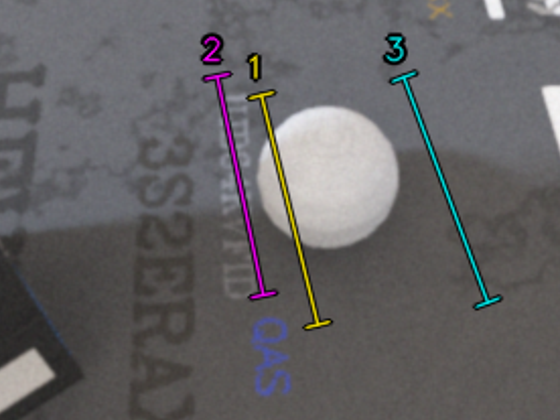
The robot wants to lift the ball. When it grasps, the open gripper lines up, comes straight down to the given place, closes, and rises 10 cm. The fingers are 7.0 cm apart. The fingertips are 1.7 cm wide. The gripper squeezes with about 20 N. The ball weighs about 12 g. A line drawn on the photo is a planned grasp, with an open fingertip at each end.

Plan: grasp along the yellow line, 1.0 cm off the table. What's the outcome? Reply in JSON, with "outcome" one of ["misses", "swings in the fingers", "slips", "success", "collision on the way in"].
{"outcome": "success"}
